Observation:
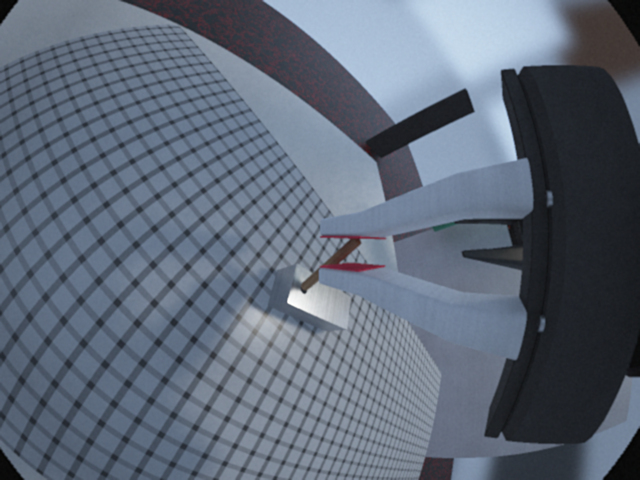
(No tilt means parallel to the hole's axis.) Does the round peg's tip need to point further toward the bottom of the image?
No
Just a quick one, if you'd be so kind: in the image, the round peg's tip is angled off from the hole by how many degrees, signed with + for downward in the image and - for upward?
+21°
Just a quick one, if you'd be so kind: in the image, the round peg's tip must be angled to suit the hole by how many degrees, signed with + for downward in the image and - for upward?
-21°
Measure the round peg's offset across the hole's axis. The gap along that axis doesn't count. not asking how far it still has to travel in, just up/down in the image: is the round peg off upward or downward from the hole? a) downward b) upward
b
